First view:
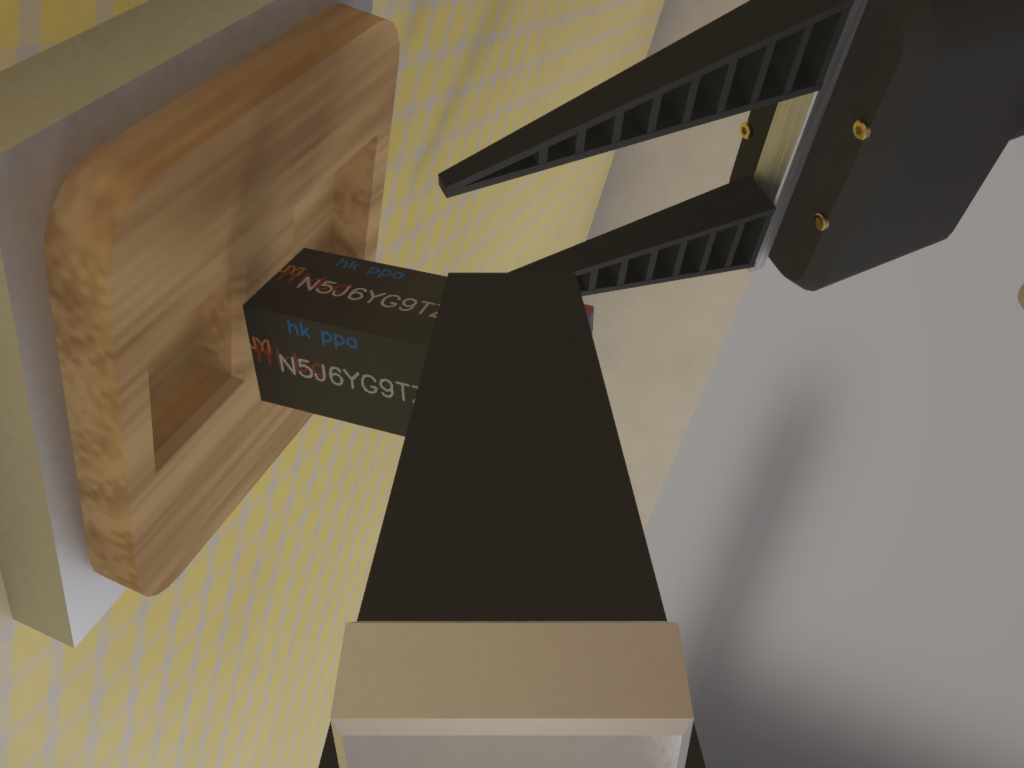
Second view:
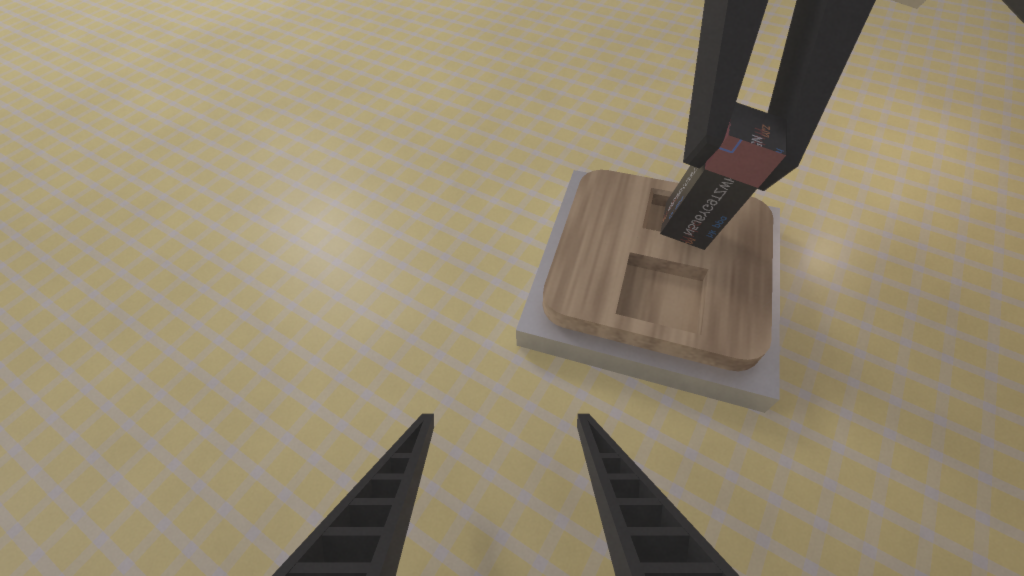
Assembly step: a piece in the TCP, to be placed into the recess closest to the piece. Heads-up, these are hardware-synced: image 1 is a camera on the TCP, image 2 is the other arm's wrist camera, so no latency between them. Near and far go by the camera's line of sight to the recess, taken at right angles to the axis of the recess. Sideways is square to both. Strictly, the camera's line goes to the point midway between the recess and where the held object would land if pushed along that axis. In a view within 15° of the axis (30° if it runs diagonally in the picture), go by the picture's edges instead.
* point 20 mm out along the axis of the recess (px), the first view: (324, 419)
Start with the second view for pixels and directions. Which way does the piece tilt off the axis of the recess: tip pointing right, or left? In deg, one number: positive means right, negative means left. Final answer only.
-12
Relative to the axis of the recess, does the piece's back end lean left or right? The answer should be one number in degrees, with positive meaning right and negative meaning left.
12
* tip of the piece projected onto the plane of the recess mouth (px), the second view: (680, 236)
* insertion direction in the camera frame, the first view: [-0.92, -0.37, 0.15]
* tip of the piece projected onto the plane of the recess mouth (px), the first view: (246, 309)
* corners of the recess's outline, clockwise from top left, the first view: (154, 354), (240, 276), (239, 378), (161, 460)
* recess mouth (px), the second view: (676, 213)
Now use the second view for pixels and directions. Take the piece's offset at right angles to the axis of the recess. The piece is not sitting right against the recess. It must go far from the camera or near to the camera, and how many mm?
Far from the camera, by 11 mm.
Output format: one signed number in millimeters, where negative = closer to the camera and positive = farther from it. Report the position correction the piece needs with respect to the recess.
11
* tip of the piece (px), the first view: (281, 323)
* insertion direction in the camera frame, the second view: [0.04, 0.58, 0.82]
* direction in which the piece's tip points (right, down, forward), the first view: [-0.94, -0.21, 0.28]
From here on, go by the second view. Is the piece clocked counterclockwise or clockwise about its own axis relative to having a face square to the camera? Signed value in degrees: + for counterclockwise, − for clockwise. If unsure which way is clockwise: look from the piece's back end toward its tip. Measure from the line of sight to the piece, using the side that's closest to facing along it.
19
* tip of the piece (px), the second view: (684, 225)
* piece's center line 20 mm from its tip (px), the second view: (712, 188)
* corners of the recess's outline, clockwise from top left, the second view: (654, 190), (705, 200), (700, 237), (646, 226)
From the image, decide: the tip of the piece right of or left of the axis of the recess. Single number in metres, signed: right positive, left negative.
0.004
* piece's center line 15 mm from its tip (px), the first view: (371, 343)
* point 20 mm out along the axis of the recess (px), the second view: (690, 174)
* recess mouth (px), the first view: (201, 367)
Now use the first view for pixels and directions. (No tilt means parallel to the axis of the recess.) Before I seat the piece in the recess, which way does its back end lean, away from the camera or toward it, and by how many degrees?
Toward the camera, by 8 degrees.
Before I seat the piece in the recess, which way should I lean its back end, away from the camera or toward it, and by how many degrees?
Away from the camera, by 8 degrees.
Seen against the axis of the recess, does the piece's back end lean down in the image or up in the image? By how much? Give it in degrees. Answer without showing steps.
8 deg up
